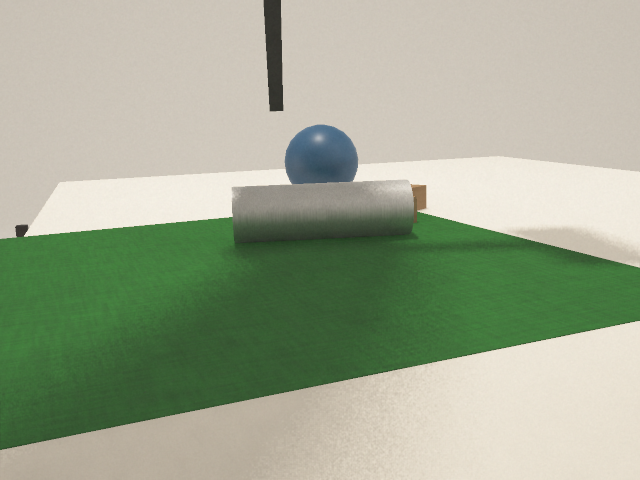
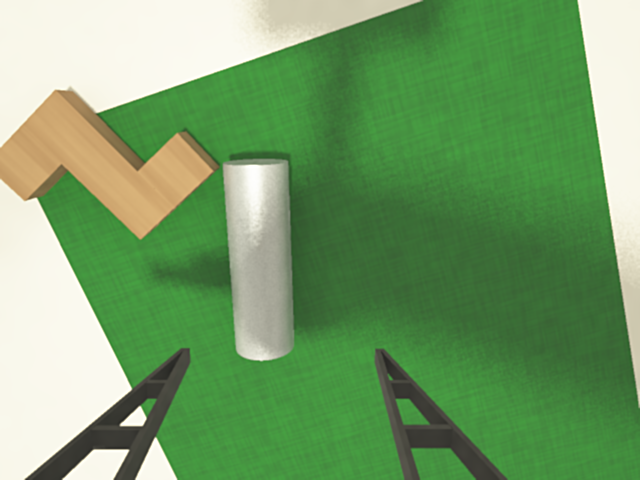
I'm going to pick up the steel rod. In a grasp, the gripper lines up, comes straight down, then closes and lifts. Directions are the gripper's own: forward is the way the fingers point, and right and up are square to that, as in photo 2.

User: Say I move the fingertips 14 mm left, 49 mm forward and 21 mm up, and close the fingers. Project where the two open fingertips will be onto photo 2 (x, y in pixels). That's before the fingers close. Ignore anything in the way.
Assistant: (183, 266) and (334, 267)

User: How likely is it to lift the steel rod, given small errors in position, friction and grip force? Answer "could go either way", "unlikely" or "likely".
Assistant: could go either way

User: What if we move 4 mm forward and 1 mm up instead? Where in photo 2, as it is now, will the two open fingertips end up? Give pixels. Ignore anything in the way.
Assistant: (192, 347) and (373, 347)

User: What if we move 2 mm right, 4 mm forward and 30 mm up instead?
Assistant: (194, 281) and (382, 282)
